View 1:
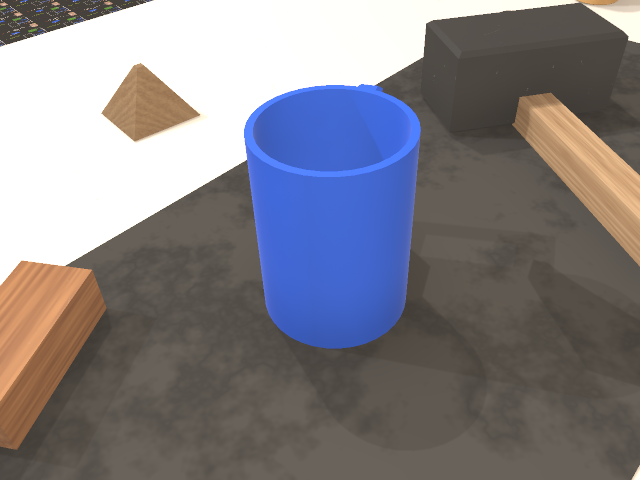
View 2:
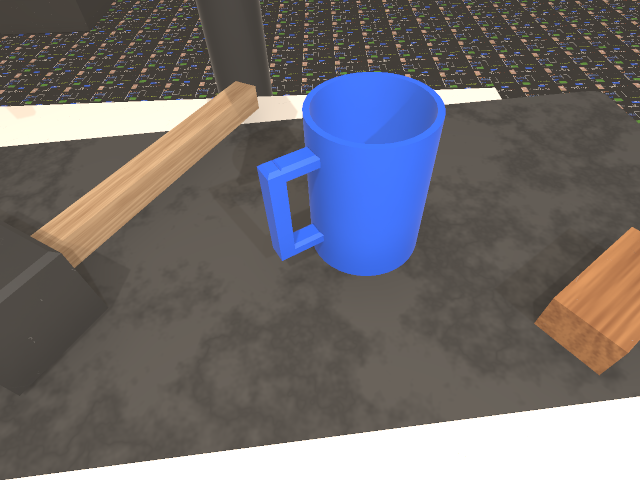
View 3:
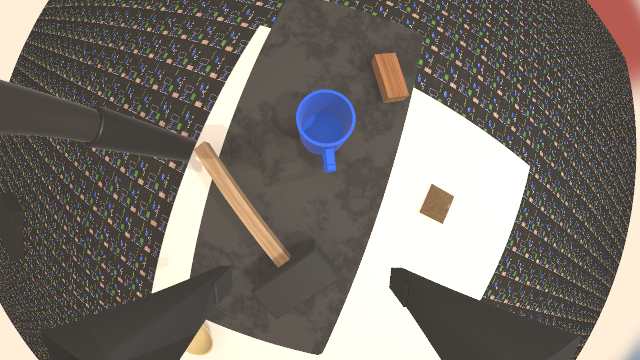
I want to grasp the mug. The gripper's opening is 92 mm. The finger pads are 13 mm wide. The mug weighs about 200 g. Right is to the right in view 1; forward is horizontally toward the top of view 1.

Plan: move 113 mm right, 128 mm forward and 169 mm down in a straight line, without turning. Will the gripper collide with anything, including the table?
No
